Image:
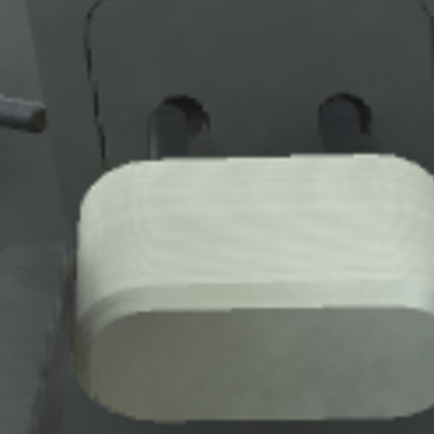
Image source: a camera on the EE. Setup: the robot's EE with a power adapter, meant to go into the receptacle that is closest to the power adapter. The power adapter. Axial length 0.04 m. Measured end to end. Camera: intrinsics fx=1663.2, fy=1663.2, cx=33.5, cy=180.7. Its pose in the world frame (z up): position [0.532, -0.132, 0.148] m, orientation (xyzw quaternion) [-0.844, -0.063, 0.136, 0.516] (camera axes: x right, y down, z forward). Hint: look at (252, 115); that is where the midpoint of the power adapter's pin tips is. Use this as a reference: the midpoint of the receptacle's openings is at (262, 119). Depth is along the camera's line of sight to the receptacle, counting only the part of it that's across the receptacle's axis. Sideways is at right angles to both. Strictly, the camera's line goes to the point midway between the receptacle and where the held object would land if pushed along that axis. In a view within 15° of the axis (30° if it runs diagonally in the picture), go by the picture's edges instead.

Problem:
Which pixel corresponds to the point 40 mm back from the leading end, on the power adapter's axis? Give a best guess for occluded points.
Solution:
(271, 364)

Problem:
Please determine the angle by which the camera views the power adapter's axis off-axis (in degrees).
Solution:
35°

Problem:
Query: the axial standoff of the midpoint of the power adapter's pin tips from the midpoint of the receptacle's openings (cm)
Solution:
0.40 cm

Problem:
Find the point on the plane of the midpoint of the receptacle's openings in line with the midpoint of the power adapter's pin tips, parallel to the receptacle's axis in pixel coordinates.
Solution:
(260, 100)

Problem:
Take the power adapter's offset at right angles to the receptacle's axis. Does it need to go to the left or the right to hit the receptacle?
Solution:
right

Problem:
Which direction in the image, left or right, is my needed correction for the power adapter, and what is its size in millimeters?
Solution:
Right, 1.2 mm

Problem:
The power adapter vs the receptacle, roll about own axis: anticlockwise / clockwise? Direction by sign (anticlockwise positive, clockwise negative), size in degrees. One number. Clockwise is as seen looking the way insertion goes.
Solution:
-7

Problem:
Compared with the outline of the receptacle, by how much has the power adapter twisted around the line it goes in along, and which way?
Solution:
Clockwise, 7°.

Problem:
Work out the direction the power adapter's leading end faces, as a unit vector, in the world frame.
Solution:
[-0.16, 0.97, 0.19]

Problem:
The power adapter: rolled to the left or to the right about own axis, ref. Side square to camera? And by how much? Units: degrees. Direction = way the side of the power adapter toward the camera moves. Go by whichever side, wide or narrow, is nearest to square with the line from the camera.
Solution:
right, 4°

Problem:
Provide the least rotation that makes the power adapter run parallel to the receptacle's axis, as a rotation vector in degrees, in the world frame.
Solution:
[-11, 1, -14]

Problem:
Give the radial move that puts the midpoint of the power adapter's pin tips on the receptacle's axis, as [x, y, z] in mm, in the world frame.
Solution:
[0.0, 0.0, -2.3]

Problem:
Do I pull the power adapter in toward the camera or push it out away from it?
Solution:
Push it out away from the camera, 2.0 mm.

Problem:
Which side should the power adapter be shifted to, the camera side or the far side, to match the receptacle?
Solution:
The far side, 2.0 mm.

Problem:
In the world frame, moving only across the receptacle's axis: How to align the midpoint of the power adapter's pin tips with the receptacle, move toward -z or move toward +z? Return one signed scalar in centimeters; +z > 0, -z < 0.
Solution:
-0.23

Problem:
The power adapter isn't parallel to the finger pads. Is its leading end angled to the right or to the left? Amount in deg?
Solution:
0°

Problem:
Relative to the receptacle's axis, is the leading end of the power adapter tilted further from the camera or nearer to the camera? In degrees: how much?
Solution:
nearer, 2°

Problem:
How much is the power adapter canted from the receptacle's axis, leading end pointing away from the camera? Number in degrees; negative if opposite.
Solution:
-2

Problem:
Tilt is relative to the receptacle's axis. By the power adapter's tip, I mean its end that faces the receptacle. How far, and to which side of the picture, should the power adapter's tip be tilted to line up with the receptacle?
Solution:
18° to the right
